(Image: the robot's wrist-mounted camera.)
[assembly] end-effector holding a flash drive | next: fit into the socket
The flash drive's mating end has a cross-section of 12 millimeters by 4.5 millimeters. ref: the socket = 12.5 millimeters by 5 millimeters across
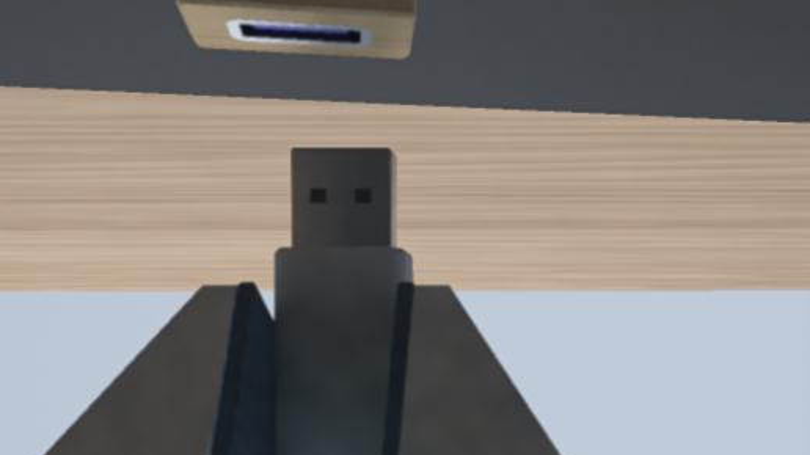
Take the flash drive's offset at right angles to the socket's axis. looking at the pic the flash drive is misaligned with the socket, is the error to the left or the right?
to the right
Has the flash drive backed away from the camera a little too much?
Yes
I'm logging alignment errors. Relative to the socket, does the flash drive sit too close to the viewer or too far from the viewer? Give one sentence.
It sits too far from the viewer.
